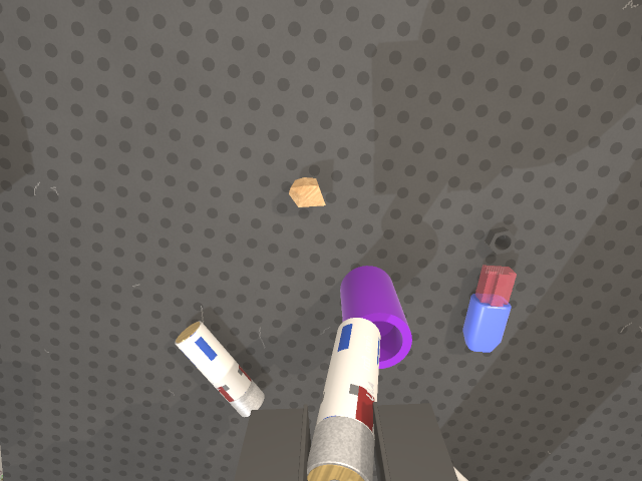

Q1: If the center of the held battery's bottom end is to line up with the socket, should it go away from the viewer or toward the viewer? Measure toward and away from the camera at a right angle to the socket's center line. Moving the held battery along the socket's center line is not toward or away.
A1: away
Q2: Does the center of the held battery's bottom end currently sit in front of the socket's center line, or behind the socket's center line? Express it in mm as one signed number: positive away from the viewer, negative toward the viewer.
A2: -8.5
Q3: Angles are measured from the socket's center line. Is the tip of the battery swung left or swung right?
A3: It's swung right.
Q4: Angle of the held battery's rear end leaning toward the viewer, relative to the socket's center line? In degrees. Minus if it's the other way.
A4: -1
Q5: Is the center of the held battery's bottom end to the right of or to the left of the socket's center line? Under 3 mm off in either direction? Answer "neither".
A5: left
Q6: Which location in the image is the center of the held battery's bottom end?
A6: (358, 334)
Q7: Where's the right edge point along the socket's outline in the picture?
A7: (402, 337)
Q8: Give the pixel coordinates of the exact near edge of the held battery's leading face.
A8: (355, 316)
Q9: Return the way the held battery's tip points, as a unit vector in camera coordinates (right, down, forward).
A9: [0.18, -0.40, 0.90]
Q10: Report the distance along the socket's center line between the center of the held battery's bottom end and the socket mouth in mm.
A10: 5.9 mm
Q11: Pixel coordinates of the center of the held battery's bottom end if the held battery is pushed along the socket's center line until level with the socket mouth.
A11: (357, 324)
